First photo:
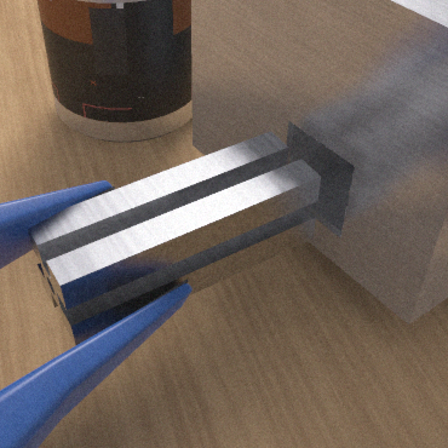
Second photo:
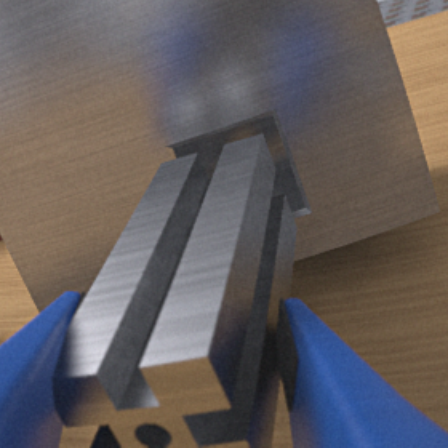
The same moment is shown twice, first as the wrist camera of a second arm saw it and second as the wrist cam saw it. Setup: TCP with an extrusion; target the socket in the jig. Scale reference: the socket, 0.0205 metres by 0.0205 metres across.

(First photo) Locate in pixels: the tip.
(292,185)
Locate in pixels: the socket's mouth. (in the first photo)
(315,179)
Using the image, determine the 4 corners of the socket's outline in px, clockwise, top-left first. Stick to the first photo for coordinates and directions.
(291,125), (351,167), (338,233), (283,190)
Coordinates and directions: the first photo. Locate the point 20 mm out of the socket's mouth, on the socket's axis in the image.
(252,211)
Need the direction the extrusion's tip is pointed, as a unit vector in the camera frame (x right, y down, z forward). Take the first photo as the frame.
[0.86, -0.36, 0.36]
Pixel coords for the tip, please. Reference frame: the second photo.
(229,195)
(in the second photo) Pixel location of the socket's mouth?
(239,180)
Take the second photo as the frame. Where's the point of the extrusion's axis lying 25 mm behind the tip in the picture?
(208,266)
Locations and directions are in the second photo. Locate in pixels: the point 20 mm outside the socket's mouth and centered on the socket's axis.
(236,223)
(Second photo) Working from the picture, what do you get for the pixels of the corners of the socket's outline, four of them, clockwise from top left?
(171,149), (272,115), (305,209), (208,240)
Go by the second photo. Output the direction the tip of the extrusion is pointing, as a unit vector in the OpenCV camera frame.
[0.21, -0.26, 0.94]
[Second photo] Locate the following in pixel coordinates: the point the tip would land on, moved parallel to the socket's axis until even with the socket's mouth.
(230,184)
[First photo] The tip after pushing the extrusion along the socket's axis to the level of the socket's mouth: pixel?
(309,176)
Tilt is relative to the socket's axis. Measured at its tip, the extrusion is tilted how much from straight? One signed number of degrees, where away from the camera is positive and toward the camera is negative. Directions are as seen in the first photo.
-6°
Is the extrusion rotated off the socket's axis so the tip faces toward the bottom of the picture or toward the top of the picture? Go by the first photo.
Down
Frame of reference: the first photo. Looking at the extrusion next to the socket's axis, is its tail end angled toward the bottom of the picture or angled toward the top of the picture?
Up
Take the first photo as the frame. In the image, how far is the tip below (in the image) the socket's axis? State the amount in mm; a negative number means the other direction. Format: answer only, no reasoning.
-1.3
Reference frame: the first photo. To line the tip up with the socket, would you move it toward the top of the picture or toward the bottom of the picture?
Down
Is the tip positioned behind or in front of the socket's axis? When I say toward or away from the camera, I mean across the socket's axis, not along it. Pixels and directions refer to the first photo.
Behind
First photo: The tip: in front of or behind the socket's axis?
Behind
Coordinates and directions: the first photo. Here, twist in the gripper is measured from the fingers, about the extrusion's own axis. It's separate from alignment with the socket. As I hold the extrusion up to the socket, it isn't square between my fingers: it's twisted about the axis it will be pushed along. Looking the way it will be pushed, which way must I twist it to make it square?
Clockwise
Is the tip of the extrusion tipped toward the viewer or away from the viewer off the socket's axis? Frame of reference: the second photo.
Toward
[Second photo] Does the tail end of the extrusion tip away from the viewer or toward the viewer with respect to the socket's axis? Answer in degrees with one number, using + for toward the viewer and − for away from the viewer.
-4
